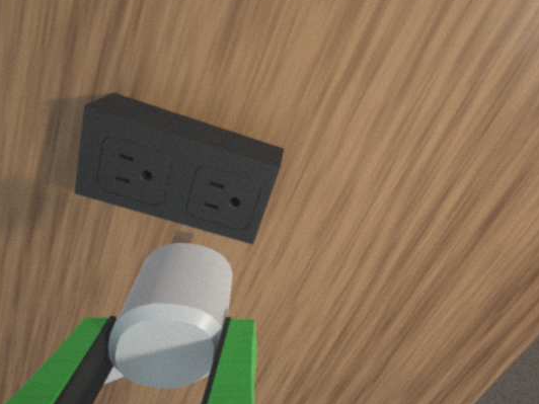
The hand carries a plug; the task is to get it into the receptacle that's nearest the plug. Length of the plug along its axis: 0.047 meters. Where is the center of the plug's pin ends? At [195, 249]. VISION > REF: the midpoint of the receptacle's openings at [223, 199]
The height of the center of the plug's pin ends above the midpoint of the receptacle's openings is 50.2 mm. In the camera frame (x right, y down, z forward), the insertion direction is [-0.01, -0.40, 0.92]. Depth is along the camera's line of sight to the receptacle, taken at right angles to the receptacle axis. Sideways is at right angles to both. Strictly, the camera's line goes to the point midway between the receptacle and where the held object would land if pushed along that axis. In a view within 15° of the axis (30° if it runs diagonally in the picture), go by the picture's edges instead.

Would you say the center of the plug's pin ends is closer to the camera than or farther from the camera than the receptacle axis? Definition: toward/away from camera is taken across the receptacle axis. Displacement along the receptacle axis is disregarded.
Closer
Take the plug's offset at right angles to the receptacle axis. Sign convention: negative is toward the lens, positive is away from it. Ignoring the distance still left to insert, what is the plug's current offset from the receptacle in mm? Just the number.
-6.1
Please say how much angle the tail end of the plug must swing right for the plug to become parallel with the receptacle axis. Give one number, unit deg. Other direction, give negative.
-6
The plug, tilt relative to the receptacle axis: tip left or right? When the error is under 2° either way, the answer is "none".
Left
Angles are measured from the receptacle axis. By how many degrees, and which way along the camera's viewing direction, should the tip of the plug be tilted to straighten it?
4° toward the camera
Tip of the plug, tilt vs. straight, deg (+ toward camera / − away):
-4°
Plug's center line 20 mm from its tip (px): [185, 285]
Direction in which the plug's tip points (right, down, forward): [-0.14, -0.37, 0.92]
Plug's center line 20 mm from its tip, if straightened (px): [177, 286]
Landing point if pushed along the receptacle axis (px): [225, 188]
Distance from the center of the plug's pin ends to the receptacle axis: 0.0063 m
